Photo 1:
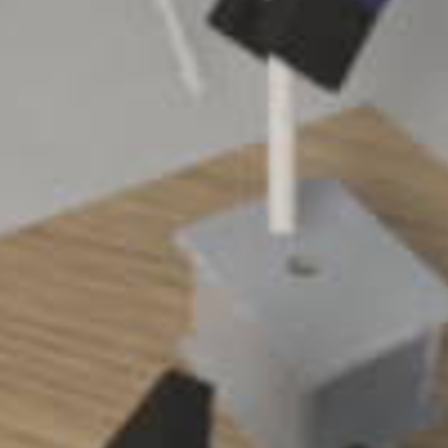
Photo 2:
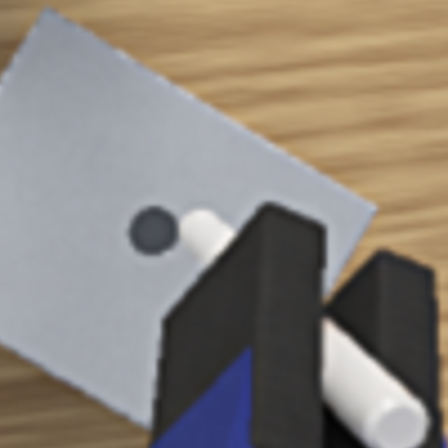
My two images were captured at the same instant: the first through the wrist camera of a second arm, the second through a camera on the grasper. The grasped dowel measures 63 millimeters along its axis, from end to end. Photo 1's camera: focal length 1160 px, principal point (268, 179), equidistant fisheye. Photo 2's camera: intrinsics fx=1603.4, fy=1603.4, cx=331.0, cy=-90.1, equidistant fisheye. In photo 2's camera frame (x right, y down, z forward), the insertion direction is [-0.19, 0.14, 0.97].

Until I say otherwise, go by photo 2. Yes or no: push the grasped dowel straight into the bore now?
No. Tilt the grasped dowel's rear end 7.1° to the left and 10.4° toward the top of the picture, pivoting on its leading end. Shift the grasped dowel 4 mm to the left and 1 mm toward the bottom of the picture. Then slide it straight in.
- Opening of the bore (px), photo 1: (302, 265)
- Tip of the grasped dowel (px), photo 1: (282, 228)
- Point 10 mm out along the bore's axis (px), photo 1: (305, 224)
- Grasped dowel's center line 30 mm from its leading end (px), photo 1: (282, 76)
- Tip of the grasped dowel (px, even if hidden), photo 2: (199, 231)
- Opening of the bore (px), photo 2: (154, 232)
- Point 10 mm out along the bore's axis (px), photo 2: (162, 237)
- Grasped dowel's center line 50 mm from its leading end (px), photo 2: (341, 373)
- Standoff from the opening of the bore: 8 mm
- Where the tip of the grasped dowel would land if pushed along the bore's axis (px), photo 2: (191, 227)
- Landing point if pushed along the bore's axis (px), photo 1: (280, 259)
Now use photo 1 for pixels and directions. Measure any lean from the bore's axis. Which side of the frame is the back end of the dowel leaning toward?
Left
